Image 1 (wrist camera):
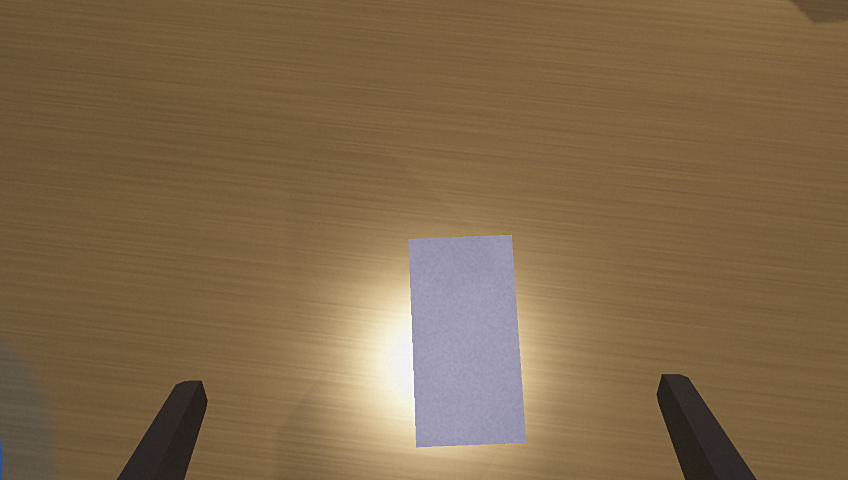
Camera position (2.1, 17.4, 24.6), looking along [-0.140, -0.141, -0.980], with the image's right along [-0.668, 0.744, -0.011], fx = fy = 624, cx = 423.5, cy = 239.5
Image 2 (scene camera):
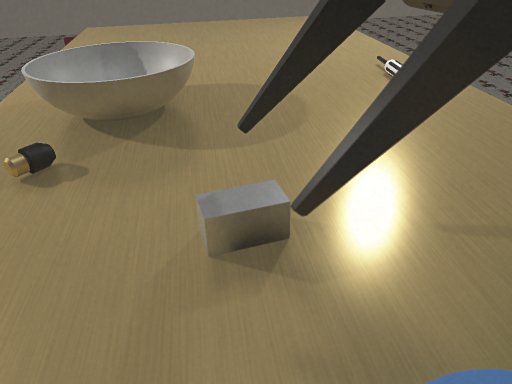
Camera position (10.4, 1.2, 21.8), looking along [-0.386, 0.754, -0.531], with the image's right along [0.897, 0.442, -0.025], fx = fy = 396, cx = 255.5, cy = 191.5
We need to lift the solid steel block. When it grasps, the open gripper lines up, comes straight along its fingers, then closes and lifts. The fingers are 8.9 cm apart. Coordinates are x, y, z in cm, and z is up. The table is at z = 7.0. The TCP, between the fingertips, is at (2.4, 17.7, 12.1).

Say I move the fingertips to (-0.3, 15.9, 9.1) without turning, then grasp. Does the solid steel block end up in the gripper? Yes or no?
Yes

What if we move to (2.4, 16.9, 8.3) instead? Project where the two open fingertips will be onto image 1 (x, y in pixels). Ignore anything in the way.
(234, 362) and (580, 357)

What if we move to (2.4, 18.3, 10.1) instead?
(253, 404) and (647, 399)

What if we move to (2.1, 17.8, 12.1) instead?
(220, 382) and (674, 376)
